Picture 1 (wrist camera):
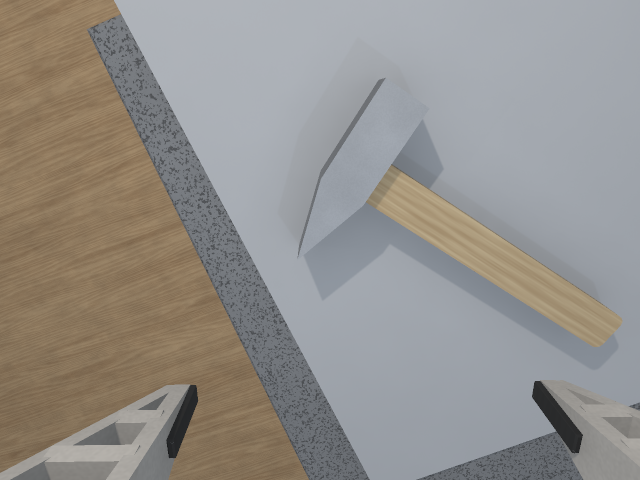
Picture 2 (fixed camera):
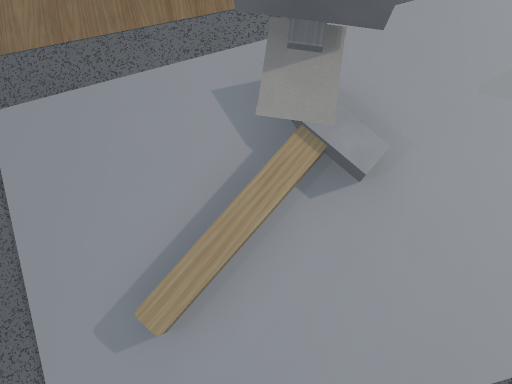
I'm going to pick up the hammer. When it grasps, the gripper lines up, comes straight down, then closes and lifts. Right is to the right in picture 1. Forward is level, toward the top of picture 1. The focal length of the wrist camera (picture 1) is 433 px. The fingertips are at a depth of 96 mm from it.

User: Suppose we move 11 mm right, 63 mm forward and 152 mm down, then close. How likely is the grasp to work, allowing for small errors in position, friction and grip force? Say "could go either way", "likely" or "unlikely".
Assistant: unlikely

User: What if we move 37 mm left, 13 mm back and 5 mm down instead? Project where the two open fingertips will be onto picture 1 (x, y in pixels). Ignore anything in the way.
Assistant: [55, 428] and [363, 424]

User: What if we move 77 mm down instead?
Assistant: [249, 264] and [439, 262]

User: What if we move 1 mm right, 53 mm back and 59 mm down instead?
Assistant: [253, 409] and [443, 407]

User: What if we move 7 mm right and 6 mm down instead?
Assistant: [236, 376] and [552, 372]
